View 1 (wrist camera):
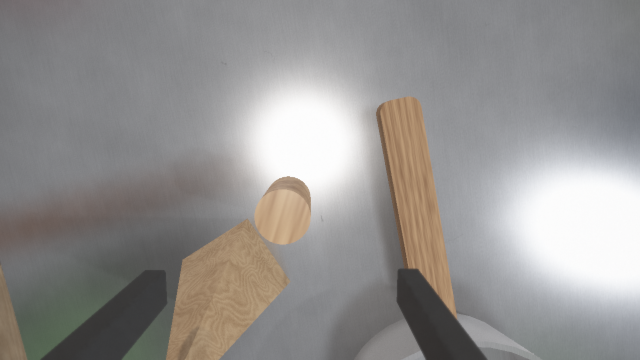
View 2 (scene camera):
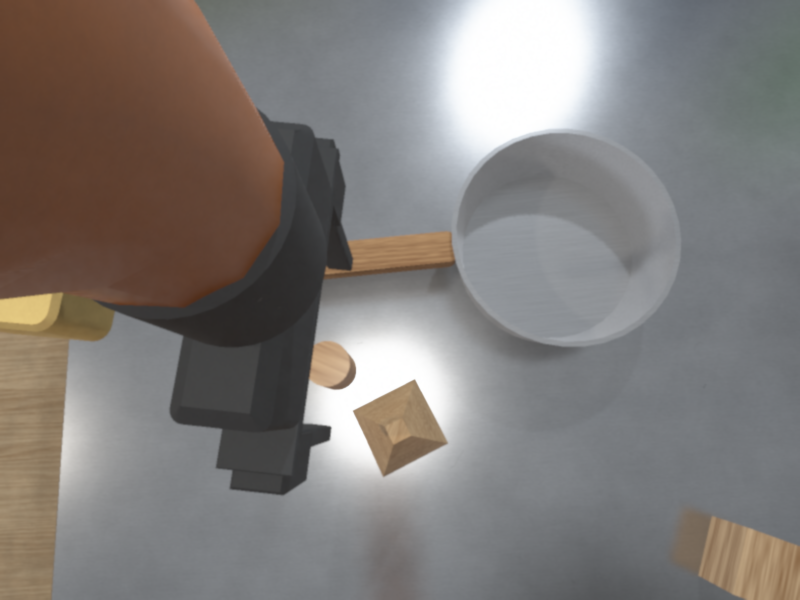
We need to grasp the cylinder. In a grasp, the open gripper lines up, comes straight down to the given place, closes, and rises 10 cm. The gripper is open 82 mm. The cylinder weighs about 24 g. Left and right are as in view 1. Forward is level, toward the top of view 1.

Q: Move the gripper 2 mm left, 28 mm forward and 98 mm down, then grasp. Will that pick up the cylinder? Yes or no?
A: No

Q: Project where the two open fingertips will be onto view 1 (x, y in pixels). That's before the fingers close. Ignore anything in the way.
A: [221, 176] and [359, 176]

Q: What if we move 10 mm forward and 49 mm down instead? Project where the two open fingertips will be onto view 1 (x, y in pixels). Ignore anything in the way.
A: [203, 224] and [374, 224]

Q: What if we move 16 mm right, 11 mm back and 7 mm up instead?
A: [207, 326] and [444, 324]

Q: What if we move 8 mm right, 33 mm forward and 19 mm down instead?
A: [202, 187] and [409, 186]

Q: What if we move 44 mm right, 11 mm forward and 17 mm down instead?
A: [292, 241] and [495, 240]

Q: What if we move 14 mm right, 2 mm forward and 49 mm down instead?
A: [232, 242] and [402, 241]

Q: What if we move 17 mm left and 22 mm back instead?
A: [124, 343] and [349, 341]

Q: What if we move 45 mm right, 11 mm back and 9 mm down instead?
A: [295, 302] and [505, 301]
